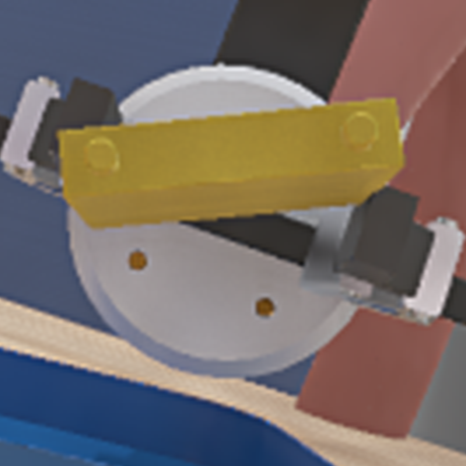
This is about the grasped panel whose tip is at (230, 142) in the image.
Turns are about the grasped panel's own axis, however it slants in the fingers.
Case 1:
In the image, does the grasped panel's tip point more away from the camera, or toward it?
Toward
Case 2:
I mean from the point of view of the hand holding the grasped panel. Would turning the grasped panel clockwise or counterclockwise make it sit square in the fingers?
Counterclockwise
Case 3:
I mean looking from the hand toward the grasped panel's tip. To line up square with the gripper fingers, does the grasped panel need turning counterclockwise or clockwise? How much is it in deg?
Counterclockwise, 25 degrees
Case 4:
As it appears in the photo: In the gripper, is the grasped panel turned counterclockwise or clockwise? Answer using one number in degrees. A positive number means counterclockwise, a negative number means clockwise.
25
